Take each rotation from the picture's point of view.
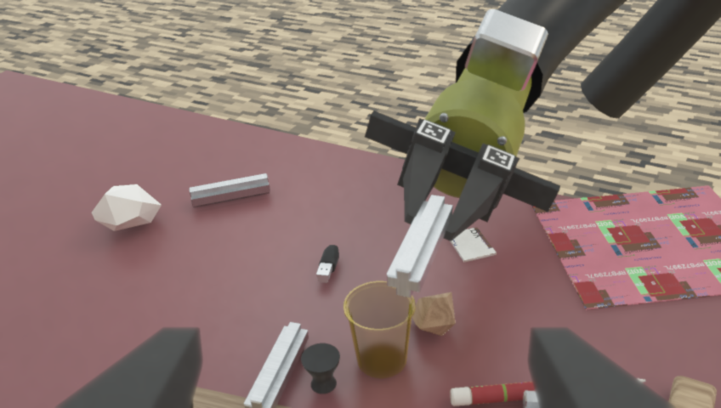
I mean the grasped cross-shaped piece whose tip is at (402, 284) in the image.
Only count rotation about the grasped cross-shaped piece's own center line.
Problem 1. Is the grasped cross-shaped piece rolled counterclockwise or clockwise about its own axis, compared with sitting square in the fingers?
counterclockwise
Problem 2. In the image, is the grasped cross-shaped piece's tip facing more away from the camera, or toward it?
toward
